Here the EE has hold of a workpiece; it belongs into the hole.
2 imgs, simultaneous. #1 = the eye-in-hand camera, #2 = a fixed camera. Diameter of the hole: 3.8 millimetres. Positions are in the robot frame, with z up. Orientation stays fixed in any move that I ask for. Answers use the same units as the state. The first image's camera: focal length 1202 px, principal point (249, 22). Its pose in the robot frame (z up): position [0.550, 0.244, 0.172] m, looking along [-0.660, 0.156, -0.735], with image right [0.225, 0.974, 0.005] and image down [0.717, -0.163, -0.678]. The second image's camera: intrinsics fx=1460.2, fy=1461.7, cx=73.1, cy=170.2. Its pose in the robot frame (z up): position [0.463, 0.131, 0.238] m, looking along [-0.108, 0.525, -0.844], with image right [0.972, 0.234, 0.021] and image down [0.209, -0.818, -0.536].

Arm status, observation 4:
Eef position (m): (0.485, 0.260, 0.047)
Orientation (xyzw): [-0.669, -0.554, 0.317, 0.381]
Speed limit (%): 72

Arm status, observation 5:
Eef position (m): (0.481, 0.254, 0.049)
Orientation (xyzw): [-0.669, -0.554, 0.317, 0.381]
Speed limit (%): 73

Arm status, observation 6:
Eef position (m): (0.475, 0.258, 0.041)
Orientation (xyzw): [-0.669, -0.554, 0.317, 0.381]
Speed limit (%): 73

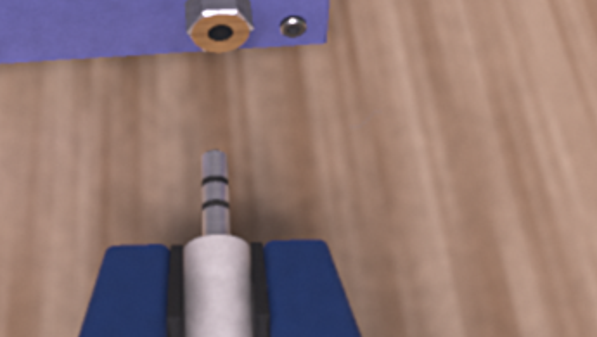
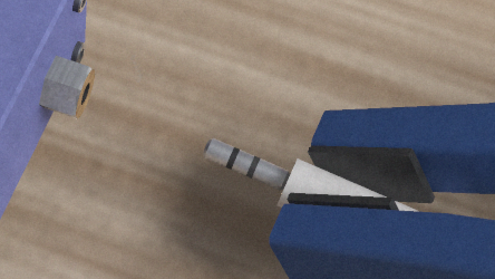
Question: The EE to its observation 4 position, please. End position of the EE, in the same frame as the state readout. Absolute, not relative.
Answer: (0.485, 0.260, 0.047)
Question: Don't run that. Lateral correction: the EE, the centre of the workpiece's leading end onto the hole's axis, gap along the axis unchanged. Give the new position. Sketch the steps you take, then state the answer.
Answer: Now at (0.475, 0.258, 0.041)
Move by (0.000, 0.002, 0.000)
x: 0.475 + 0.000 = 0.475
y: 0.258 + 0.002 = 0.260
z: 0.041 + 0.000 = 0.041
So: (0.475, 0.260, 0.041)
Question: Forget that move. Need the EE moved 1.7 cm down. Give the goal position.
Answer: (0.475, 0.258, 0.024)
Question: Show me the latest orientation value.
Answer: [-0.669, -0.554, 0.317, 0.381]
